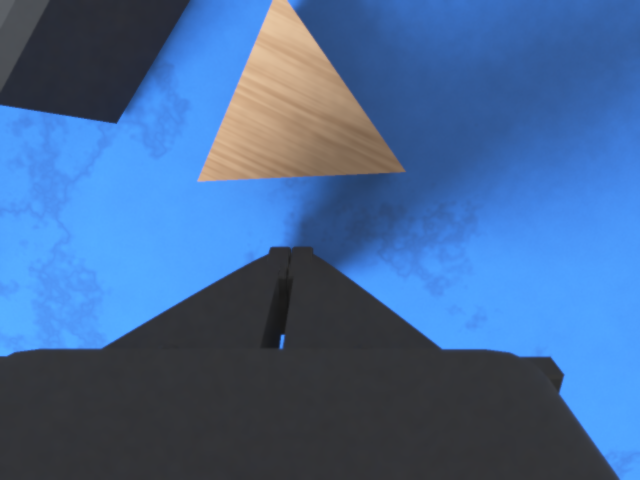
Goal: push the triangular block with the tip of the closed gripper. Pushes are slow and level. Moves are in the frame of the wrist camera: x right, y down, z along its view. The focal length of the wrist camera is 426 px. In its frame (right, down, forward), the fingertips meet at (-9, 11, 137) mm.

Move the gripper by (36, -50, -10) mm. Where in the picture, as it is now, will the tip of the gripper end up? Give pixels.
(410, 109)

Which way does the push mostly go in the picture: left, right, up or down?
up

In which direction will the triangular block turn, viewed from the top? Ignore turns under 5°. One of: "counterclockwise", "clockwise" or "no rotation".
counterclockwise

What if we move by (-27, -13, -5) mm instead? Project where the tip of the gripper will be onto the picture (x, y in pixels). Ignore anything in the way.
(204, 230)

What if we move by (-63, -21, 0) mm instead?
(97, 207)

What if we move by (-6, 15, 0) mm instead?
(274, 318)

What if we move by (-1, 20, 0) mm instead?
(289, 336)
